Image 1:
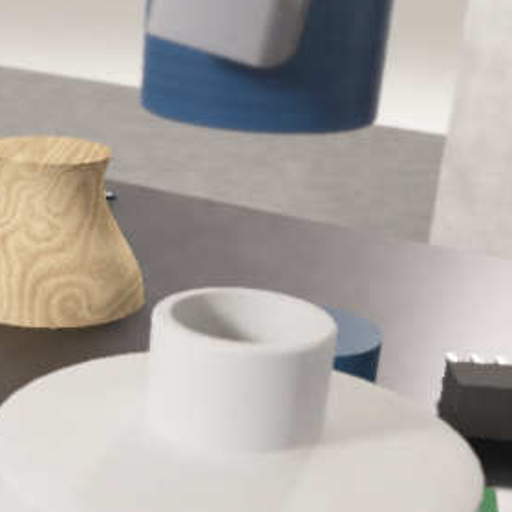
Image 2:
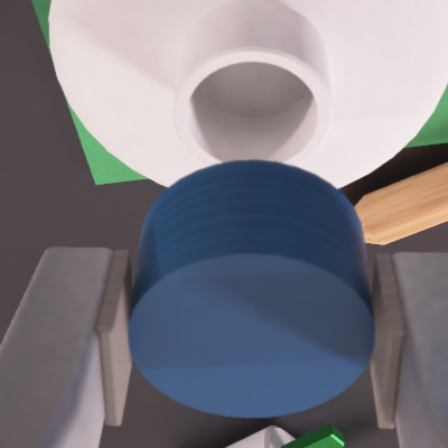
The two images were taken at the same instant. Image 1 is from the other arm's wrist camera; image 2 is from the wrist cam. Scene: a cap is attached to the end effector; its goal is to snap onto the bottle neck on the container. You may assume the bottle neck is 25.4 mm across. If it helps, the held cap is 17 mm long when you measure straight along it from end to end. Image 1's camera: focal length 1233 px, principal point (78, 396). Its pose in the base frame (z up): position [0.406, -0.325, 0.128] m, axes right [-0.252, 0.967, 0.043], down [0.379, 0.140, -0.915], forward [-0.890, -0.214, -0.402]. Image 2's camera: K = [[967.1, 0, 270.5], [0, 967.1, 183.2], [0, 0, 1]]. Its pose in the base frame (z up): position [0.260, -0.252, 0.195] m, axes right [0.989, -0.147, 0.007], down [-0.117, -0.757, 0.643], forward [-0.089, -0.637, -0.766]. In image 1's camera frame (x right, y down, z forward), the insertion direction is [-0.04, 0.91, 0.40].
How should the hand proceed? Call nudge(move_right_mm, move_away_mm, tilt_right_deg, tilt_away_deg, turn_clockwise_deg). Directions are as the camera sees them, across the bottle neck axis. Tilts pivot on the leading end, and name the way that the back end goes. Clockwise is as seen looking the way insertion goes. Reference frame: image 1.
nudge(1.1, -0.1, 0, 0, 0)
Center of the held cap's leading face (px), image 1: (257, 110)
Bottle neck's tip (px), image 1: (244, 316)
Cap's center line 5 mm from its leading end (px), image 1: (261, 70)
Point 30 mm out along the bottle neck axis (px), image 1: (267, 96)
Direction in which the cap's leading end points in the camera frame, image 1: [-0.04, 0.91, 0.40]
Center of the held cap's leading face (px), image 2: (252, 245)
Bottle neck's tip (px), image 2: (252, 117)
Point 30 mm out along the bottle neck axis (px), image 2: (251, 249)
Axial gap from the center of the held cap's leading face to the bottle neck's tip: 28 mm
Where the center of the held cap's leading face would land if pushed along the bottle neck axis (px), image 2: (253, 122)
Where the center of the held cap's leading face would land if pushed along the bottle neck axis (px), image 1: (236, 315)
